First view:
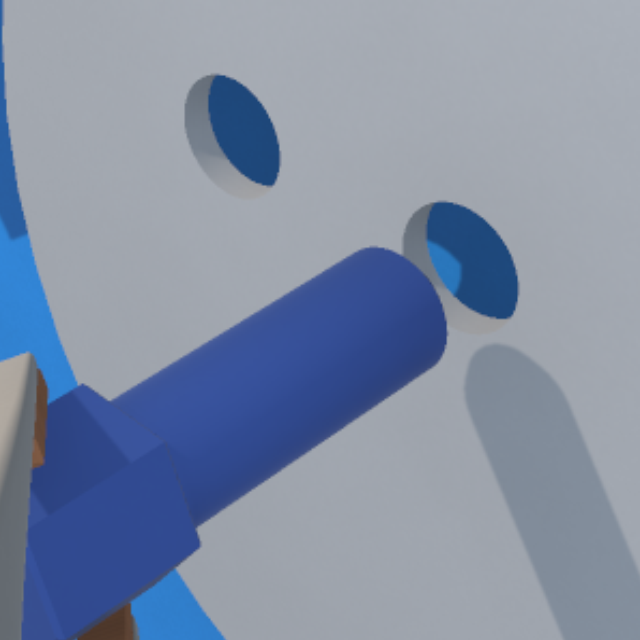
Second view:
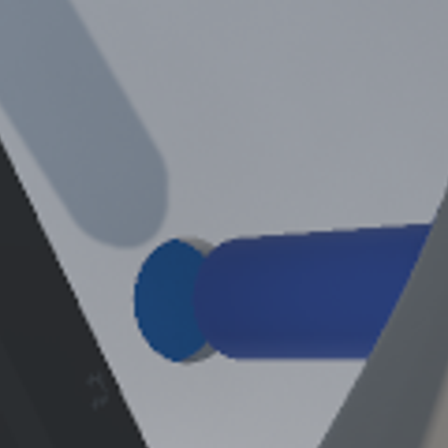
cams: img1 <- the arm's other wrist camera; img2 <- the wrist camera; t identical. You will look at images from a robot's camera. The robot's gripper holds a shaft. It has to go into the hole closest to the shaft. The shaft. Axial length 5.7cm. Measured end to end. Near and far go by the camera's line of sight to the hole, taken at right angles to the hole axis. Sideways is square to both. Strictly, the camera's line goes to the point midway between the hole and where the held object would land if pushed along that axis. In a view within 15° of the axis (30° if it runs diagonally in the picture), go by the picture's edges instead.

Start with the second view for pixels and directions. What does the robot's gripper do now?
It's lined up and straight, so slide it straight in.
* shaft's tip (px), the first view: (400, 305)
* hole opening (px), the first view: (459, 268)
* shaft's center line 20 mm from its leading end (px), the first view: (268, 390)
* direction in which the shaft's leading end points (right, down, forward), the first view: [0.73, -0.44, 0.52]
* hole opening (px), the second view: (187, 299)
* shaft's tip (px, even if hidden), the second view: (236, 298)
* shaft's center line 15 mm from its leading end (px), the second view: (319, 295)
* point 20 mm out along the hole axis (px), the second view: (293, 295)
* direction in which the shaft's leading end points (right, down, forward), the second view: [-0.74, 0.07, 0.67]
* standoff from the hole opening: 9.6 mm
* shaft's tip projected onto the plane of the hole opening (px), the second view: (188, 300)
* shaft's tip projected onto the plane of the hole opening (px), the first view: (458, 268)
